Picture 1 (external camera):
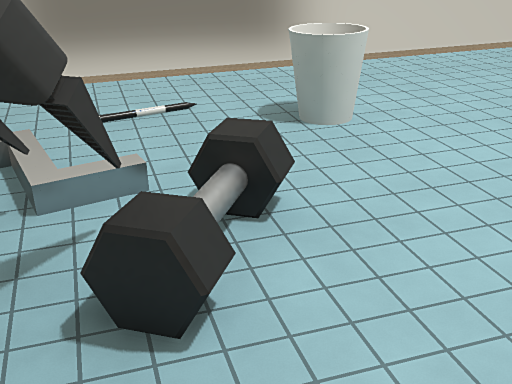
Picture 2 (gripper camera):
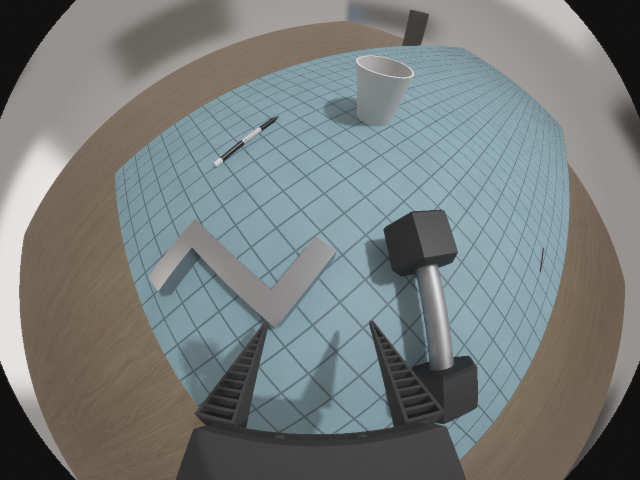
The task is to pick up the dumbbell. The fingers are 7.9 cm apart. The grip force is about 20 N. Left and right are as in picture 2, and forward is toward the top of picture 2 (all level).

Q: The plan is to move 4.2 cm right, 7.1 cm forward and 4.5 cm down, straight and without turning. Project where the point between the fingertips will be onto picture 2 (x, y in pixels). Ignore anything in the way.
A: (358, 254)

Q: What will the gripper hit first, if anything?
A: The Z-shaped solid steel part
